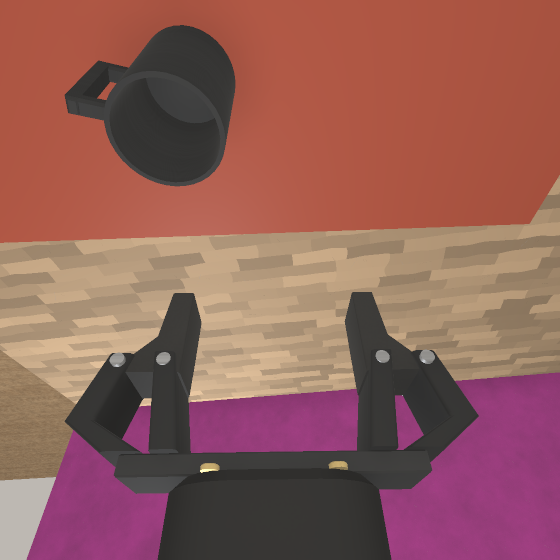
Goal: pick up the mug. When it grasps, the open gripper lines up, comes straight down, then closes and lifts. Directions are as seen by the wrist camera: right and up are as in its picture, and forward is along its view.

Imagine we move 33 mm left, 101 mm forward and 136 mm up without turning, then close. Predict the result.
It's held firmly, and lifts cleanly.

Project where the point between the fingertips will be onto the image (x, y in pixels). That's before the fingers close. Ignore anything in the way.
[228, 101]

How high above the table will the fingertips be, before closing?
74 mm
